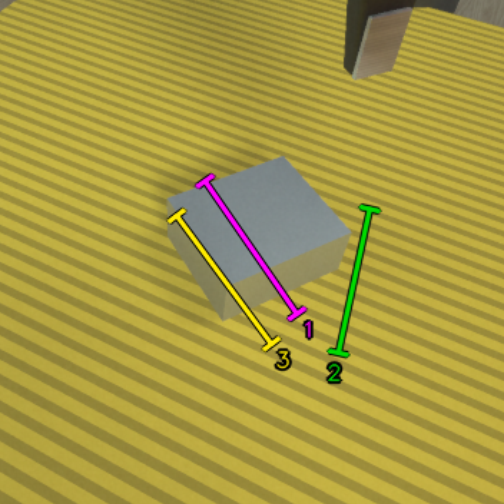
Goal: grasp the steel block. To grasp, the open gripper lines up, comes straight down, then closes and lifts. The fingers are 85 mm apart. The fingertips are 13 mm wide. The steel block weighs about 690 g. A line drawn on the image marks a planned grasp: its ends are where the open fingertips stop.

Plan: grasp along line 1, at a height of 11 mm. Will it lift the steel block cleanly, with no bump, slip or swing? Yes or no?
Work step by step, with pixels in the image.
Open fingertips: (205, 181) and (296, 313)
Way in: clear.
The fingers overlap it by 16 mm from their tips.
Width at the pads: 53 mm
Once gripped, the pads press on it head-on.
Weight: about 690 g
Center of mass: (254, 234), 4 mm horizontally from the middle of where it's gripped
The pads can hold that.
Answer: Yes
